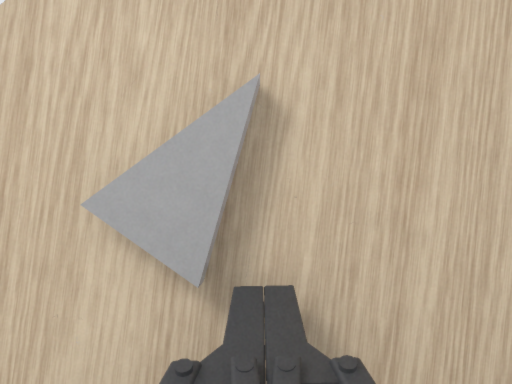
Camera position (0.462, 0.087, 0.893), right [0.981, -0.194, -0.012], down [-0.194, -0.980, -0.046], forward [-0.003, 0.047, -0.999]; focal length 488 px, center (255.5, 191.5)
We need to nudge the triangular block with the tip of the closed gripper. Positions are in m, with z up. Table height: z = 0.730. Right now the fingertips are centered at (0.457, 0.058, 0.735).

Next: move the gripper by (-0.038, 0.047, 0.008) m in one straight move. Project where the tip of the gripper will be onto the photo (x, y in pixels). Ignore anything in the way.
(114, 187)

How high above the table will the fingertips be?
0.013 m

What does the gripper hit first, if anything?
The triangular block
